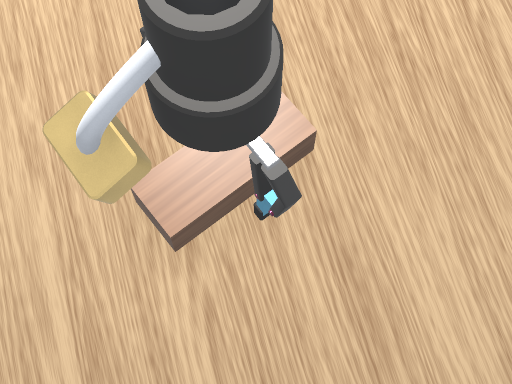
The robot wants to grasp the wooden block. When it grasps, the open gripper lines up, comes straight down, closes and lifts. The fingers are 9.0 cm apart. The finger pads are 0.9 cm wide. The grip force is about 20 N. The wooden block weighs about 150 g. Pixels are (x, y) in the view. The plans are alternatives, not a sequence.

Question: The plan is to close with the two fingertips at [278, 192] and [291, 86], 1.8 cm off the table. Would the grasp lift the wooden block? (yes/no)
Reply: no

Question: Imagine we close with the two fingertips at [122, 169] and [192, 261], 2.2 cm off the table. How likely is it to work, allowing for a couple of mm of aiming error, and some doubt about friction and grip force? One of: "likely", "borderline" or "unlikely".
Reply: likely

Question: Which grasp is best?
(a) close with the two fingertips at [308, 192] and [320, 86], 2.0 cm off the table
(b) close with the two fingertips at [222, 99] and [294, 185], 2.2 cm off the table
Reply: (b)

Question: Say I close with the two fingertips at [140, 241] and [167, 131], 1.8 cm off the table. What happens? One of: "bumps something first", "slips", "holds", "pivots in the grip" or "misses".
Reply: slips

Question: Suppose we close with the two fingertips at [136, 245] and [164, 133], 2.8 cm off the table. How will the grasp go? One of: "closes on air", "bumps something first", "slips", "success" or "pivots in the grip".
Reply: slips

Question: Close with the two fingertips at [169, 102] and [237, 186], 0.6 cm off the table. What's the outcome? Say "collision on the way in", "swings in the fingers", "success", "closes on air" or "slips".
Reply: collision on the way in
